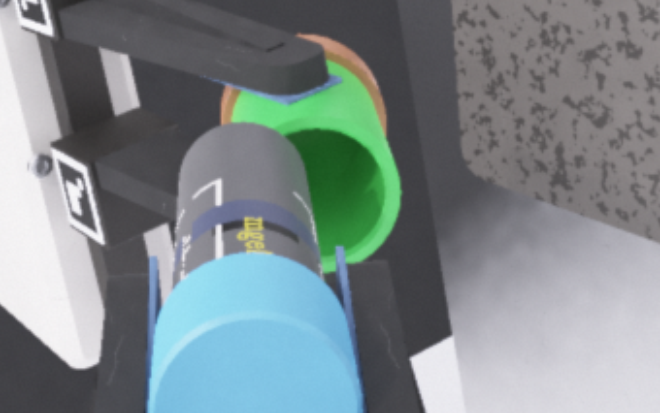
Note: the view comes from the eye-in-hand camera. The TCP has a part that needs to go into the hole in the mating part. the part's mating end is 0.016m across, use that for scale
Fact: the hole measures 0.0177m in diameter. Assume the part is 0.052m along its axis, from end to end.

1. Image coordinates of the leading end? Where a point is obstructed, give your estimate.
[242, 175]

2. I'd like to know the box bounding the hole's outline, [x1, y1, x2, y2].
[249, 130, 385, 259]

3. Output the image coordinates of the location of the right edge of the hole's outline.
[385, 186]

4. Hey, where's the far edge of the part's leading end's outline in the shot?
[248, 219]

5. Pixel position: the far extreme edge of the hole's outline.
[325, 258]

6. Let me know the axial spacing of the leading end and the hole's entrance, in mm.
2

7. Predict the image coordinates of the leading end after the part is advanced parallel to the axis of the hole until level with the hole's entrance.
[242, 169]

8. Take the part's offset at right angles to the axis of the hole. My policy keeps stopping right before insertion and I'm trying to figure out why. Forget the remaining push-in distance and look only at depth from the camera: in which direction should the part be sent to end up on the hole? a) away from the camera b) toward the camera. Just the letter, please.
a

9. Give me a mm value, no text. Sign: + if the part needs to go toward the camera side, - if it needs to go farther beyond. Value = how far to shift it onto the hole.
-5

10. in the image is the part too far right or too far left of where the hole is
too far left

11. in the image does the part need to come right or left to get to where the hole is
right
